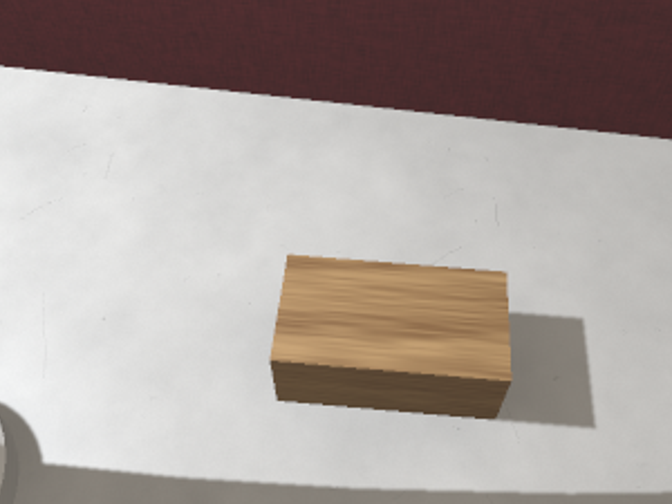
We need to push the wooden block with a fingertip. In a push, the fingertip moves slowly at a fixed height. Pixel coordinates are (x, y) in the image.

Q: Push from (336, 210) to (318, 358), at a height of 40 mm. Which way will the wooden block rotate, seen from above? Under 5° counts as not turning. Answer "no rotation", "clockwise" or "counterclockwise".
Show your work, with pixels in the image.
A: In the image, it goes mostly down.
The center of mass is at (391, 336). Projected to the push's height, it's at (392, 319).
The push's line passes left of the center of mass.
Pushing down, left of the center of mass, turns it counterclockwise.
Answer: counterclockwise
